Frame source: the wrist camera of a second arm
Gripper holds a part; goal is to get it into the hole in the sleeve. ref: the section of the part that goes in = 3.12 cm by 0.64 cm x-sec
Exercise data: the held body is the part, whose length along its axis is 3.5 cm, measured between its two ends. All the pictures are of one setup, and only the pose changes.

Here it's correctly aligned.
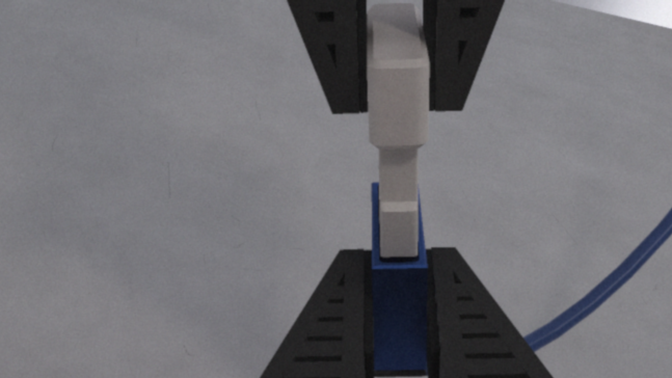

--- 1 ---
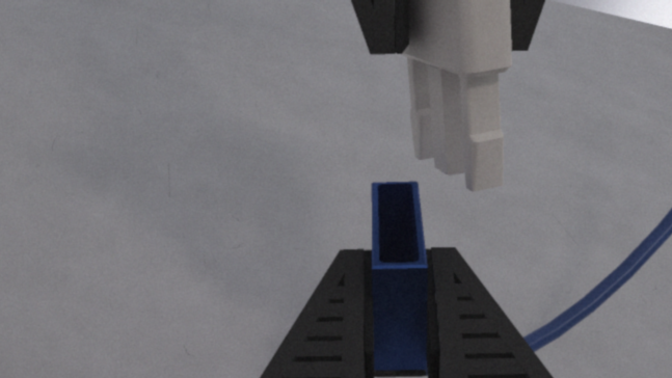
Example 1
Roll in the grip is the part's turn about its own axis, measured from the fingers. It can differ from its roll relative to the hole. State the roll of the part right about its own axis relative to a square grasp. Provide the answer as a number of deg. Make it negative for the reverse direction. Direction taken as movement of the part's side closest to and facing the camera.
26.4

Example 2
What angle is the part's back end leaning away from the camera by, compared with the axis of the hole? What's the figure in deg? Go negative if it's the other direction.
7.2
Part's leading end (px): x=456, y=170
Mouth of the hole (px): x=397, y=219

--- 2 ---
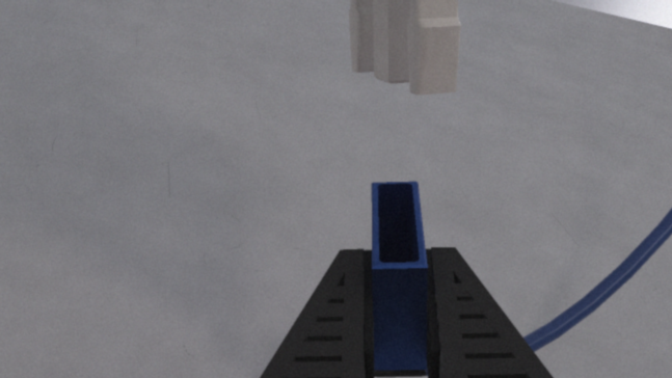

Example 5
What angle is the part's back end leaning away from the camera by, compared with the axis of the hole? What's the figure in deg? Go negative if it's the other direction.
10.0
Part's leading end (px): x=399, y=80
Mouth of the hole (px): x=397, y=219

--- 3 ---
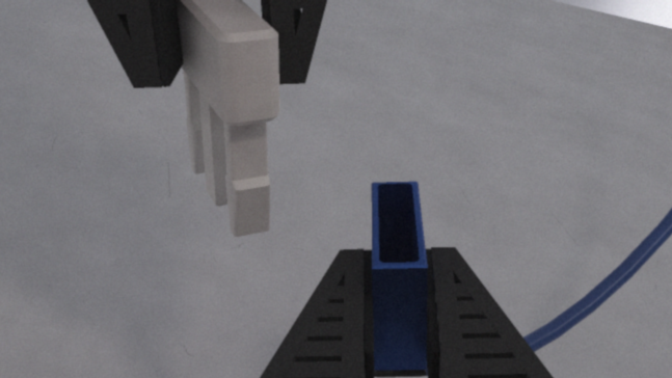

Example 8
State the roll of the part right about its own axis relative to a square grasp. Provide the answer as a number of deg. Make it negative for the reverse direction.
24.3

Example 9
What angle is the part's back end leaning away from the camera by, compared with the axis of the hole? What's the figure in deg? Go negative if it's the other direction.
-2.4
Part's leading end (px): x=228, y=197
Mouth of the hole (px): x=397, y=219

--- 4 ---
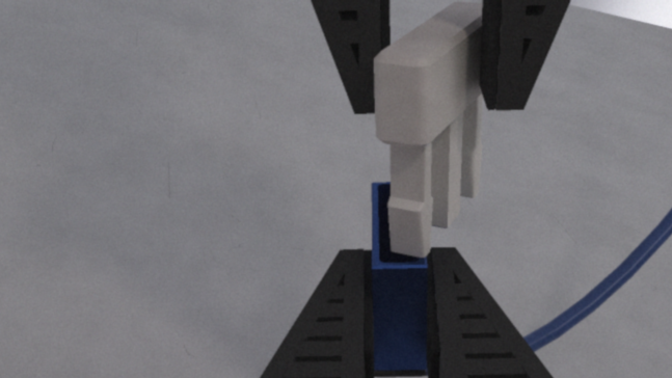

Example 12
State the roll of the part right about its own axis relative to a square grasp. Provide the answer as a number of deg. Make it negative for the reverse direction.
-25.3

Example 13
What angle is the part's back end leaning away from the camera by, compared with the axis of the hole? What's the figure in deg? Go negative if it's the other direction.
0.0
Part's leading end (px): x=437, y=219
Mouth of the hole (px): x=397, y=219

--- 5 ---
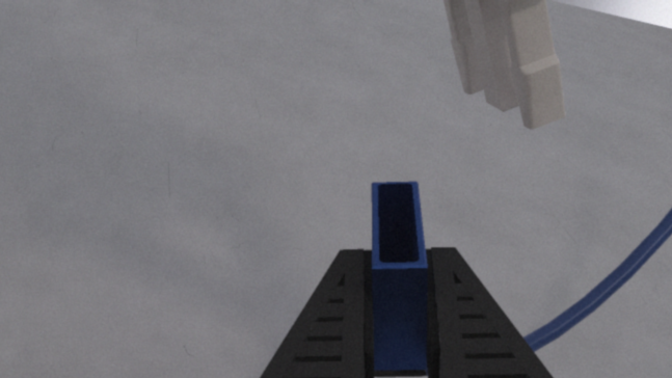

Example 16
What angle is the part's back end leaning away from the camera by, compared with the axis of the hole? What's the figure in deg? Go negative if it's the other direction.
0.0
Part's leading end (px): x=511, y=102
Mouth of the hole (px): x=397, y=219

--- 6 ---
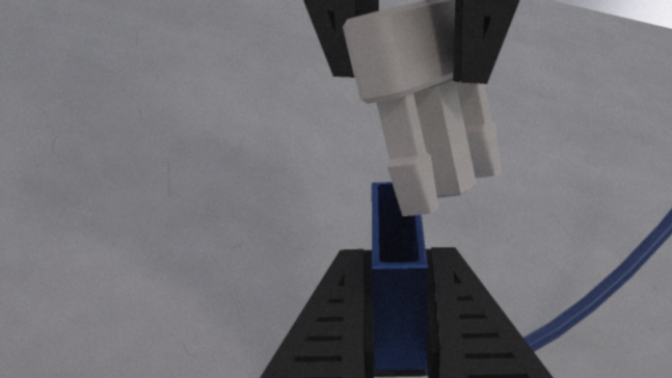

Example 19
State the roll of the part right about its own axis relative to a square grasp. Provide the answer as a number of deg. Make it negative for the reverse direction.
-22.4

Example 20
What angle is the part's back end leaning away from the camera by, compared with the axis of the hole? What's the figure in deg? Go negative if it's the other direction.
14.4
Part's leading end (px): x=454, y=192
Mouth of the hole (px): x=397, y=219

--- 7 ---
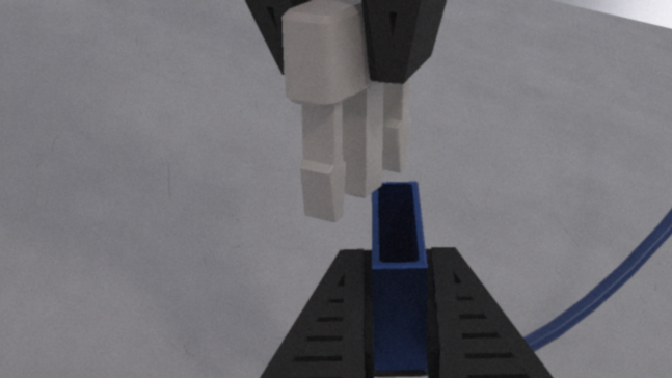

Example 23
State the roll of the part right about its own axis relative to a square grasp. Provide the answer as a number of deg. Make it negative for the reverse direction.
-3.6

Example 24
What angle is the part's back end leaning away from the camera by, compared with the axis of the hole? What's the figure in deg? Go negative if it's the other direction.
1.6
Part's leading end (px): x=358, y=190
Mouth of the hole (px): x=397, y=219
